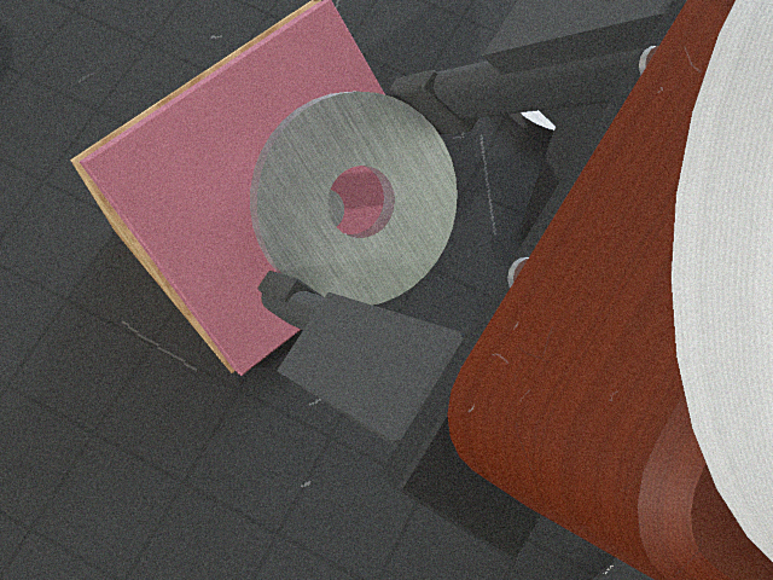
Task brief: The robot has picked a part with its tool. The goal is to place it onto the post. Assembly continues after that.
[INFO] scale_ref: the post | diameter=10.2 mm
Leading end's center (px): [351, 199]
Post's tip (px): [324, 210]
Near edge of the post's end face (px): [304, 206]
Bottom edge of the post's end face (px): [321, 231]
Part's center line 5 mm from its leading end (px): [359, 201]
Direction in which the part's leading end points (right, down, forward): [-0.40, -0.20, 0.89]

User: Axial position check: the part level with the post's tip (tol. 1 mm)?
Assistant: No
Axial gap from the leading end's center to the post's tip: 4.9 mm
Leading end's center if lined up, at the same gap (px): [332, 211]
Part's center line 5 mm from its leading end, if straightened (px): [360, 200]
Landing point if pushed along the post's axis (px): [343, 198]

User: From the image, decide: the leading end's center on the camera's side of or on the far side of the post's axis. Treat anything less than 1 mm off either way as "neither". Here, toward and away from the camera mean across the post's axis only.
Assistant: Far side

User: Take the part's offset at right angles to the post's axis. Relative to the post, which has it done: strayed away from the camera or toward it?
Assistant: away

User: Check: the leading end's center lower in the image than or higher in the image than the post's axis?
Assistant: Higher

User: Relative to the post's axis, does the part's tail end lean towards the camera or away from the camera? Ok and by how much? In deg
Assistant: 1 degree towards
